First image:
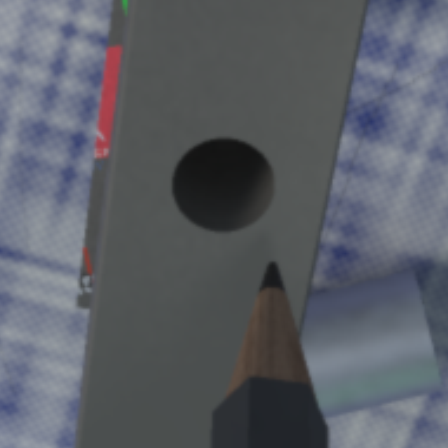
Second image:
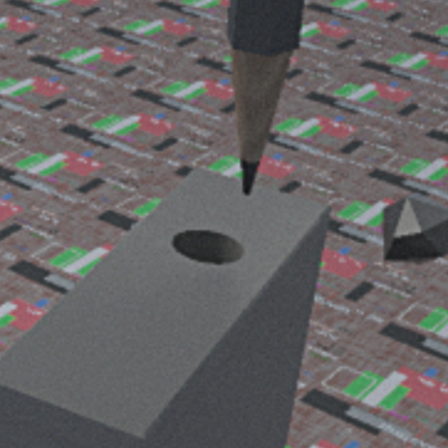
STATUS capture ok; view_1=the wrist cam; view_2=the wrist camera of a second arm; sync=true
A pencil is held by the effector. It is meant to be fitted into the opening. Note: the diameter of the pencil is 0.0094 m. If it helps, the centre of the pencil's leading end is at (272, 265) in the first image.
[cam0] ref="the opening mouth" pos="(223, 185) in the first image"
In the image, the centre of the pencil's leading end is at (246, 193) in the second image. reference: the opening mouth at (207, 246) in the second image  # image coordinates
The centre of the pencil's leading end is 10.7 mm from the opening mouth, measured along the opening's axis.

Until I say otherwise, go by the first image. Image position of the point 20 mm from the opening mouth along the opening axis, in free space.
(226, 286)

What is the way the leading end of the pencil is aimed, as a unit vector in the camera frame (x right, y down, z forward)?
[0.04, -0.61, 0.79]

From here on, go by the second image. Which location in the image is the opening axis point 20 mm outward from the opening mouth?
(228, 115)

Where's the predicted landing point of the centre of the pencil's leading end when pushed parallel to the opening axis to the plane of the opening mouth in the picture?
(235, 263)

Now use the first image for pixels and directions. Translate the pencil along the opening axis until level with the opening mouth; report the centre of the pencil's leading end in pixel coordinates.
(268, 213)

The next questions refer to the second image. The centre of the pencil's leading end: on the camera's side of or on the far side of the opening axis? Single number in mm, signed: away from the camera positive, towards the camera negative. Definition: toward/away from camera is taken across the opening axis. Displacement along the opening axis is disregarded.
-3.5

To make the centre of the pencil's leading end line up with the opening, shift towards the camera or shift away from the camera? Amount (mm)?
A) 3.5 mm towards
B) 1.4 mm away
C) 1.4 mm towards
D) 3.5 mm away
D

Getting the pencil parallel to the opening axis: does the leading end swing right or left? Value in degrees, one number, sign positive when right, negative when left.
-3

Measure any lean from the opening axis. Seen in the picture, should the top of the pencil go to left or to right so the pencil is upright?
right

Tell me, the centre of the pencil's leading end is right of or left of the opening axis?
Right

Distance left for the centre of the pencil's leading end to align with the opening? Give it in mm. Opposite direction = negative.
3.9

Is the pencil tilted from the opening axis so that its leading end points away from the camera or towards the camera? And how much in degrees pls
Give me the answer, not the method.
Away, 5°

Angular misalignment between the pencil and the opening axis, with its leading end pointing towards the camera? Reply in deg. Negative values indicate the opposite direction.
-5

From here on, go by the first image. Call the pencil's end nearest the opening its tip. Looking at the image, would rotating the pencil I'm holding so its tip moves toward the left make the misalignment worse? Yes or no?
No

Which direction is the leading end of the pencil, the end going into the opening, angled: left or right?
right
